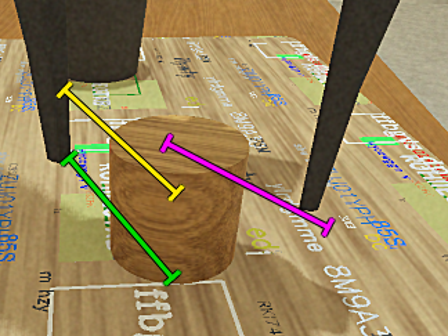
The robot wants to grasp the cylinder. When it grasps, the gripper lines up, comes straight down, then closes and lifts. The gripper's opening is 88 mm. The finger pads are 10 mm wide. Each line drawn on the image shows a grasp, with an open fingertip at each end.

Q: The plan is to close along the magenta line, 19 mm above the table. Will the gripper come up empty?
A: Yes
